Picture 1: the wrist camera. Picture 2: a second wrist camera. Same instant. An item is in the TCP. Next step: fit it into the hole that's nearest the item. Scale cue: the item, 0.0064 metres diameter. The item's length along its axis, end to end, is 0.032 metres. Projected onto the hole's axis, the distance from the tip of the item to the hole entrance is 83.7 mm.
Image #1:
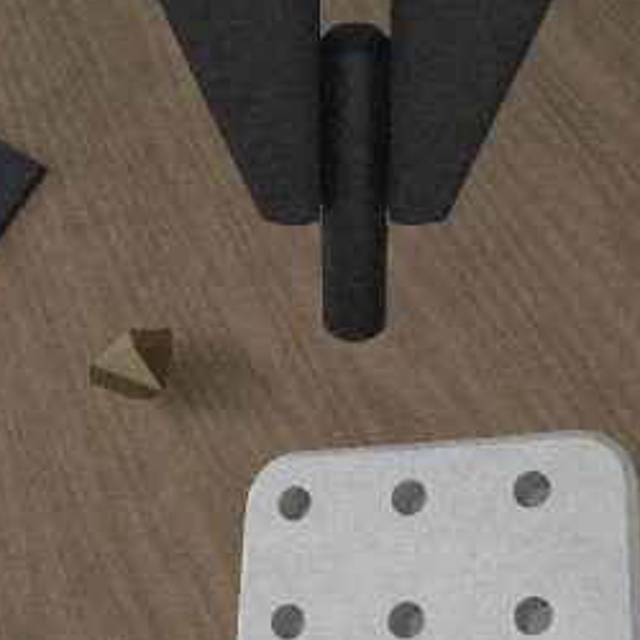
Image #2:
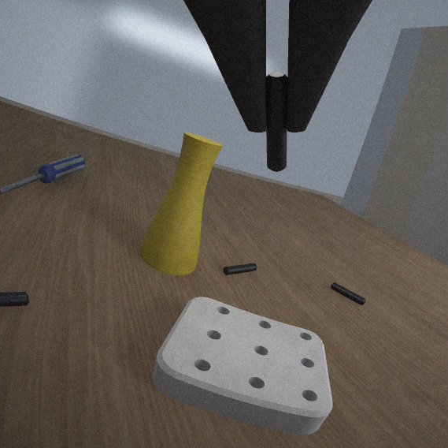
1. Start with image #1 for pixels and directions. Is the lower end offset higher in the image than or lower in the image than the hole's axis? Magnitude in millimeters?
Lower, 5.4 mm
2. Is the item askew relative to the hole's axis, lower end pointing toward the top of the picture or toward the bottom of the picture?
Down
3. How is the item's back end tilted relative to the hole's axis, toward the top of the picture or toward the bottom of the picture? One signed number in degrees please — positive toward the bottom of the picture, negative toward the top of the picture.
-29.9
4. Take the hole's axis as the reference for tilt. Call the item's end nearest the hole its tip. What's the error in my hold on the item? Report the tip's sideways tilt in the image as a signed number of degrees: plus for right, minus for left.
-16.4°
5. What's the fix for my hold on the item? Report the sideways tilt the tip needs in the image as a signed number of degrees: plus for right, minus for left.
16.4°
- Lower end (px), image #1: (354, 330)
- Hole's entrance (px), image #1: (531, 489)
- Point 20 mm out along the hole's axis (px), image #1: (507, 457)
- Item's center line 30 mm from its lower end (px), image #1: (354, 51)
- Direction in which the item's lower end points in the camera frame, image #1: [-0.03, 0.85, 0.53]
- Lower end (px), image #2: (276, 167)
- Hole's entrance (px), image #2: (202, 365)
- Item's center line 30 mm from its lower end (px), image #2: (276, 81)
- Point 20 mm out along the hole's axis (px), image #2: (214, 329)
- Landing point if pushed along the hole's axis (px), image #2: (209, 358)
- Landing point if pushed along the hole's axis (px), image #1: (521, 520)
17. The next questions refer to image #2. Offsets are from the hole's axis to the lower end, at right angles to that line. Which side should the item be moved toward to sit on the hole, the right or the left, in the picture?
left
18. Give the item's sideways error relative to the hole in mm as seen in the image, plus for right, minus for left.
+1.9 mm
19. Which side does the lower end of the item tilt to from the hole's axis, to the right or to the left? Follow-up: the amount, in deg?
Right, 16.3 degrees
